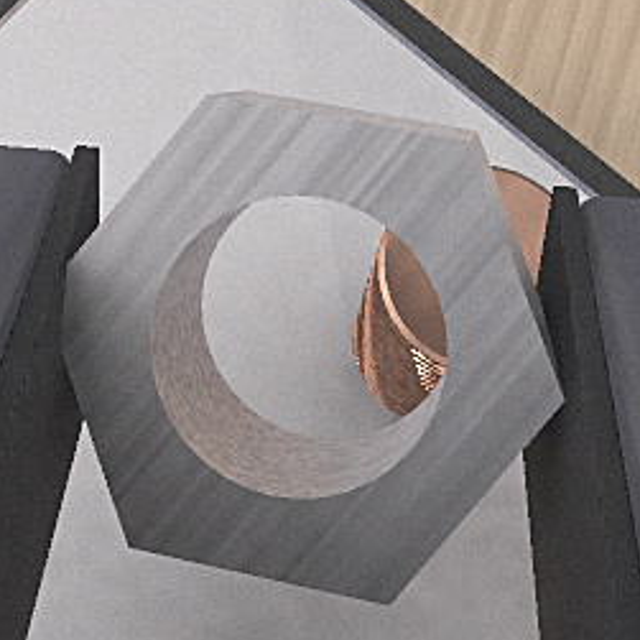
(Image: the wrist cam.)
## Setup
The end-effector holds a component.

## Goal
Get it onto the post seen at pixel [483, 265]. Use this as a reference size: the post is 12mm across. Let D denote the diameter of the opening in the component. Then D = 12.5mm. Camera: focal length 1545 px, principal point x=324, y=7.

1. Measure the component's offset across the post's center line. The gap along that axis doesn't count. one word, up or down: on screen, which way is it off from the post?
down

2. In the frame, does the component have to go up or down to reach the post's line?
It has to go up in the frame.

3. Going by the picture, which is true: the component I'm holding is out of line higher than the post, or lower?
lower

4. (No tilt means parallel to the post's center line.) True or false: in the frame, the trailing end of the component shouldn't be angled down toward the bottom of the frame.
True

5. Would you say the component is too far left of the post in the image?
Yes

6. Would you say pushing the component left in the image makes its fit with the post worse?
Yes

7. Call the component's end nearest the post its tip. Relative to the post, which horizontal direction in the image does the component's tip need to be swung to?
Left

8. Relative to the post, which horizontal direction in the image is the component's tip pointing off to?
Right
